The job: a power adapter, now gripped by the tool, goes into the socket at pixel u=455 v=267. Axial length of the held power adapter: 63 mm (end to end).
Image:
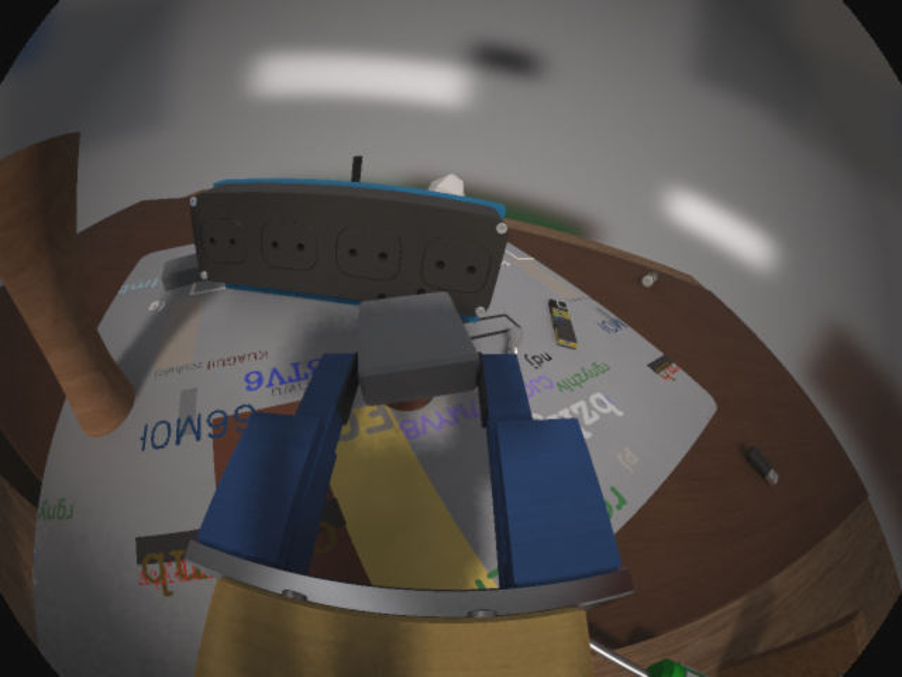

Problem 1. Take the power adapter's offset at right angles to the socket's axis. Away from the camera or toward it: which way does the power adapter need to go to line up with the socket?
away
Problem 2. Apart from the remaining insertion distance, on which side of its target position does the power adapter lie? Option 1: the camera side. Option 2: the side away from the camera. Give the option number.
1
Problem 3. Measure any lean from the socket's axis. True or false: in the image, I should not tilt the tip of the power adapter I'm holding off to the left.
True
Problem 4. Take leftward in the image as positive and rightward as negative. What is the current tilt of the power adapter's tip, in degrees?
13°
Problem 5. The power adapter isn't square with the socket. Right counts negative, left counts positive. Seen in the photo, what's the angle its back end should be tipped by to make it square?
13°
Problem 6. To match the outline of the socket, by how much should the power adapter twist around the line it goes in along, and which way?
Clockwise, 10°.
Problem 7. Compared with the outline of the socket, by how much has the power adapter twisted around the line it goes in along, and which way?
Anticlockwise, 10°.
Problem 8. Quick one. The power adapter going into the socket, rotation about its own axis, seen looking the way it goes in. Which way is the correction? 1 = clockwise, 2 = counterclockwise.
1
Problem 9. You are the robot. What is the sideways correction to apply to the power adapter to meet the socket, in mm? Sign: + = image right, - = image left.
+27.0 mm
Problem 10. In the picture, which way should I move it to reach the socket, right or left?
right
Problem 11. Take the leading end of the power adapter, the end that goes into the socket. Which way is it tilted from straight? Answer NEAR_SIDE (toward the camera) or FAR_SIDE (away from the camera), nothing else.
FAR_SIDE
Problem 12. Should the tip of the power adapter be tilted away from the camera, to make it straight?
No
